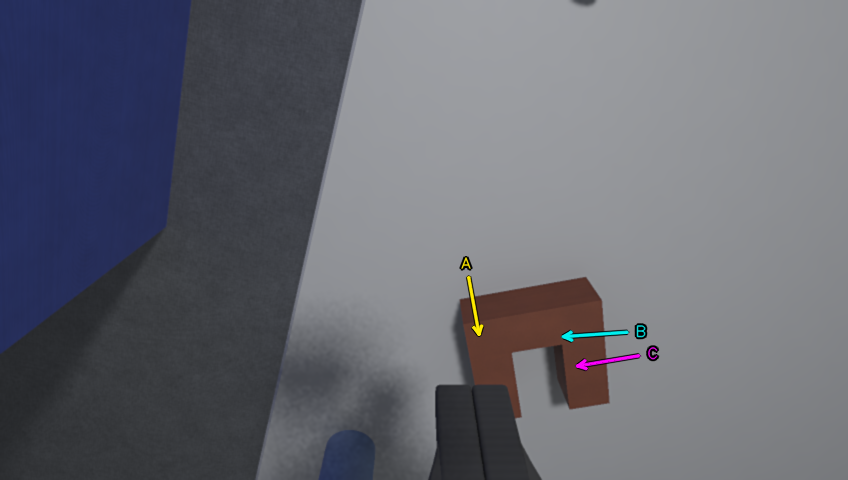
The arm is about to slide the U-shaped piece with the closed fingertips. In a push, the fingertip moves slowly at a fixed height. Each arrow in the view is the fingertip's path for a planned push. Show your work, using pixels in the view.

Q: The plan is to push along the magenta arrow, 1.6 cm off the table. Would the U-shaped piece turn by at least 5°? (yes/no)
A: Center of mass: (533, 345)
Path: (638, 355) to (577, 366)
Looking along the push, its line passes 2.2 cm left of the center of mass.
Pushing on the left turns it clockwise.
Answer: yes
